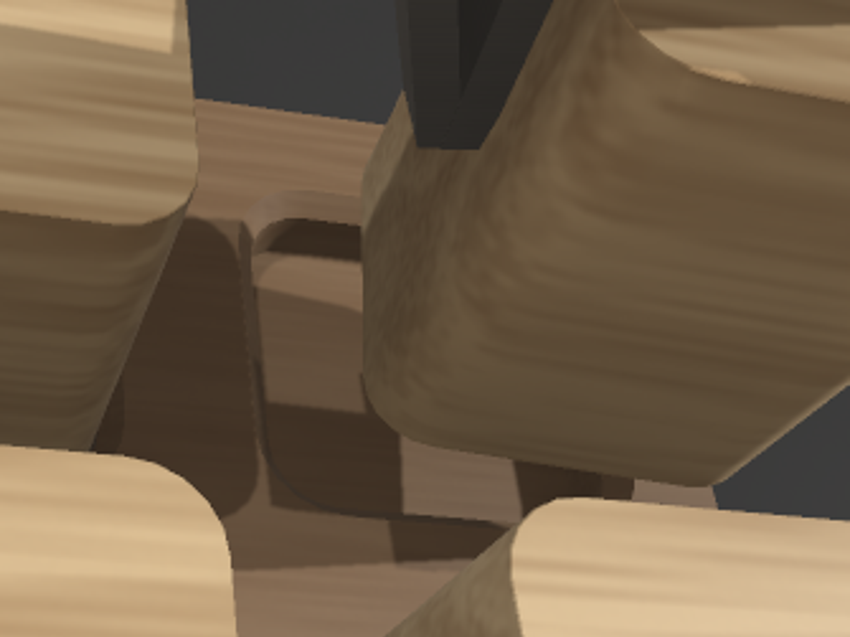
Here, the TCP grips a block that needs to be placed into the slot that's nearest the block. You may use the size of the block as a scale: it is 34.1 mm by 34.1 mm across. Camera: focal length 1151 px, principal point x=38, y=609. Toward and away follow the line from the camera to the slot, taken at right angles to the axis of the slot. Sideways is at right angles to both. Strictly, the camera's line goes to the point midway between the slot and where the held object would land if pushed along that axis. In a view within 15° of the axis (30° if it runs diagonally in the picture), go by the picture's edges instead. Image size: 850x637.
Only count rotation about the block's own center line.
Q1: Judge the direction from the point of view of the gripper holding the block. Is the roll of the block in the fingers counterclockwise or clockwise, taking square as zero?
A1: clockwise
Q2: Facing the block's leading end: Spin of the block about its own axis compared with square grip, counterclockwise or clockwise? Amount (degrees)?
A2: counterclockwise, 6 deg
